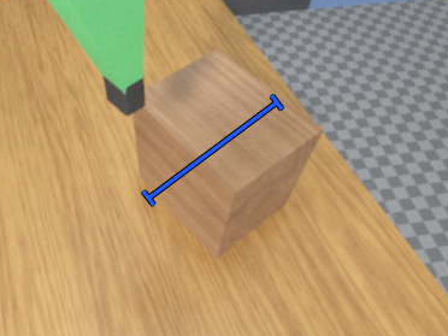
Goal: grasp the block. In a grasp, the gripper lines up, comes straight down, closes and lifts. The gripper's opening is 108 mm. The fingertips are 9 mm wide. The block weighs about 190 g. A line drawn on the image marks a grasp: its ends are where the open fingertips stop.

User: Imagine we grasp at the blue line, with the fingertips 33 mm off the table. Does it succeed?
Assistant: Yes.
